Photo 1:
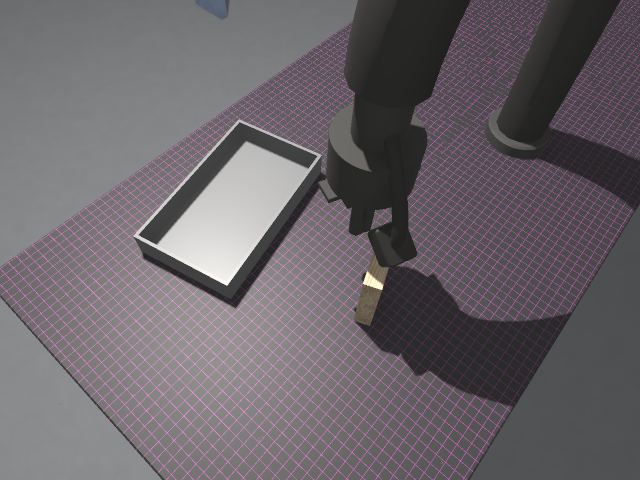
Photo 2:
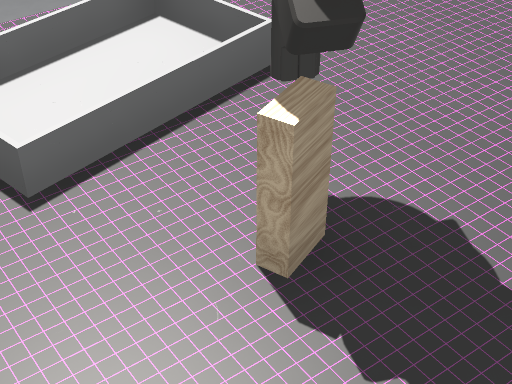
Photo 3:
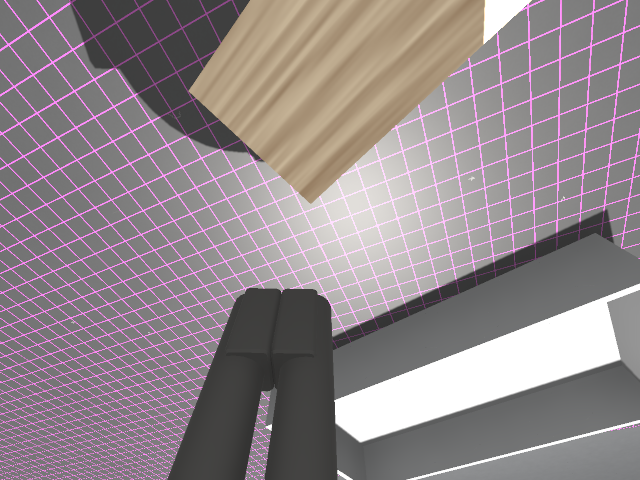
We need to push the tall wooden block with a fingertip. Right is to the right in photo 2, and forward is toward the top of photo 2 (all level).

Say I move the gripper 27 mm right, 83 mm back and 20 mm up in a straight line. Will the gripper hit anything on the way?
Yes.
